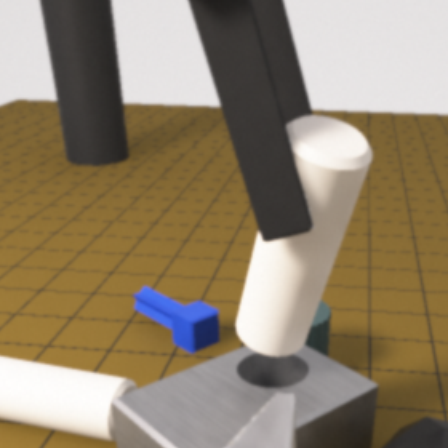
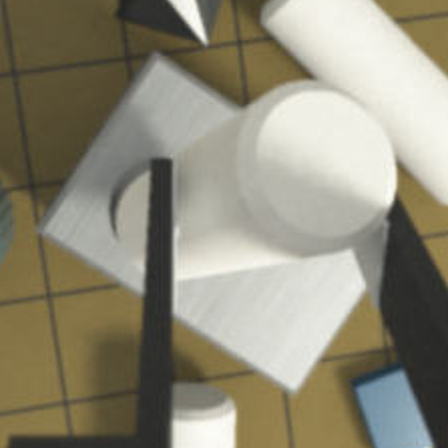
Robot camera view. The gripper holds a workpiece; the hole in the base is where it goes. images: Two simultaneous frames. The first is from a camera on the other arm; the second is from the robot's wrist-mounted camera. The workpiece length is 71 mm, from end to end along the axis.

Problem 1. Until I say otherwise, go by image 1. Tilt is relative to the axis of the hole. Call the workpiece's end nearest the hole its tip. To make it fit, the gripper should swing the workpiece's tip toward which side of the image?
Right
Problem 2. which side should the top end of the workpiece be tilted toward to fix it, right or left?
left
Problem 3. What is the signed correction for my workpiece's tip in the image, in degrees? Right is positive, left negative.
12°
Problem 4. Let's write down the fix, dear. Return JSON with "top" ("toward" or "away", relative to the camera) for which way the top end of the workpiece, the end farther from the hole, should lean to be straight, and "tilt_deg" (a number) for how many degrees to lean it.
{"top": "away", "tilt_deg": 17}
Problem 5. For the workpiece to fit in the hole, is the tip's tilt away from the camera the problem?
Yes
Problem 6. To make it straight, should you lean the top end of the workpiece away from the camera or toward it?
away
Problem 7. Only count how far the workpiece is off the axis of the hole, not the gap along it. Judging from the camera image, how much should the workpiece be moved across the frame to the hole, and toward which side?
1 mm toward the right
